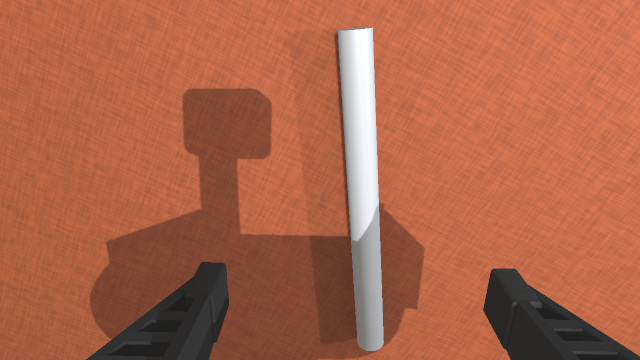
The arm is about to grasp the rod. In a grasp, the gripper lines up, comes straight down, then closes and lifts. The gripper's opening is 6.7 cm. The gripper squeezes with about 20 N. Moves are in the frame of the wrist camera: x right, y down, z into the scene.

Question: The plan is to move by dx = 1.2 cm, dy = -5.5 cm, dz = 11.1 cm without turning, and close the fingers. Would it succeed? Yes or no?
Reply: Yes

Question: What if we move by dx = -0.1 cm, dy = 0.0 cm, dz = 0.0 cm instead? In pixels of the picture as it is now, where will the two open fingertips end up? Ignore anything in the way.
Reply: [222, 284] and [481, 289]

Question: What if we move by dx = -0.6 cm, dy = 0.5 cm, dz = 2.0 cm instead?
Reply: [222, 286] and [440, 290]

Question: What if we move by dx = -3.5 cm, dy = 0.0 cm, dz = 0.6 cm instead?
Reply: [104, 279] and [349, 284]

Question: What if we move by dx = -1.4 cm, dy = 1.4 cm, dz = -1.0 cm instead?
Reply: [159, 351] and [442, 357]

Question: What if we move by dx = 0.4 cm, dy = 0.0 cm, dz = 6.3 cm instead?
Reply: [271, 245] and [435, 248]

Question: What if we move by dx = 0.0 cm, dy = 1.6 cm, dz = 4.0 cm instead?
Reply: [252, 301] and [441, 305]

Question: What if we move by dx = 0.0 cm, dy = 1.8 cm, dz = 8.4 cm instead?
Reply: [268, 278] and [414, 281]
